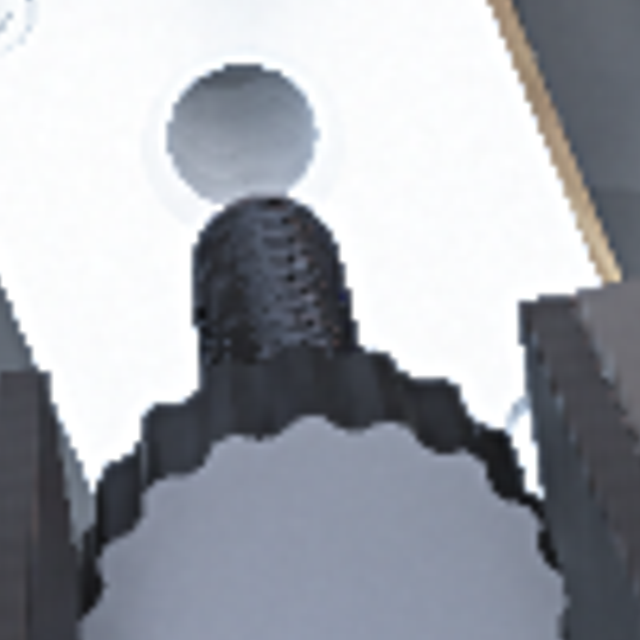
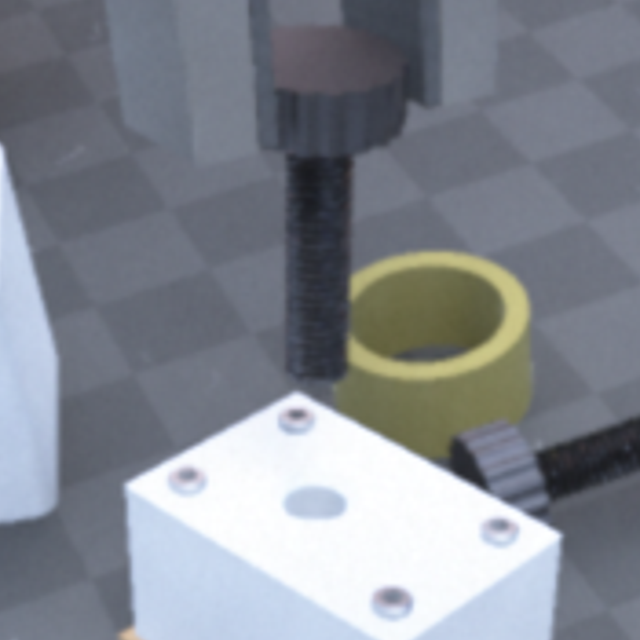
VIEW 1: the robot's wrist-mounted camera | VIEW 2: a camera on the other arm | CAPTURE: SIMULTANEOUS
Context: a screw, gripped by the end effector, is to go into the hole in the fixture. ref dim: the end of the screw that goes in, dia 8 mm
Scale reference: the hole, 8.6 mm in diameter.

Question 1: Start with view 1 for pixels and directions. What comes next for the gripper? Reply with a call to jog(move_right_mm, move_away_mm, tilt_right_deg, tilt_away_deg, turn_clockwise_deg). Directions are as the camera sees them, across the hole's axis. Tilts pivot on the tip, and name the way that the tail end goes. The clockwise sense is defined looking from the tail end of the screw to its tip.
jog(-0.2, 0.1, 0, 0, 0)
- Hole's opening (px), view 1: (243, 144)
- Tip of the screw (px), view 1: (265, 265)
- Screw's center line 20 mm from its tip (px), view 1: (292, 431)
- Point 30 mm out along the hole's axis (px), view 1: (276, 357)
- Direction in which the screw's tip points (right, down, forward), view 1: [-0.04, -0.20, 0.98]
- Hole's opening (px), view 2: (315, 495)
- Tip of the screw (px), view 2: (317, 370)
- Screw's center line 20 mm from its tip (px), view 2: (318, 223)
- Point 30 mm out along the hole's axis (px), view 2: (316, 288)
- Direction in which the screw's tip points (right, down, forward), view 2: [-0.05, 0.79, 0.61]
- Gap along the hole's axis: 18.5 mm
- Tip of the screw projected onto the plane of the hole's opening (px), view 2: (315, 494)
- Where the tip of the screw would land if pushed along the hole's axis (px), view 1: (246, 142)

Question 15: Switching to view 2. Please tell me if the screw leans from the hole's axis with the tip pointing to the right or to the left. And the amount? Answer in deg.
0 deg
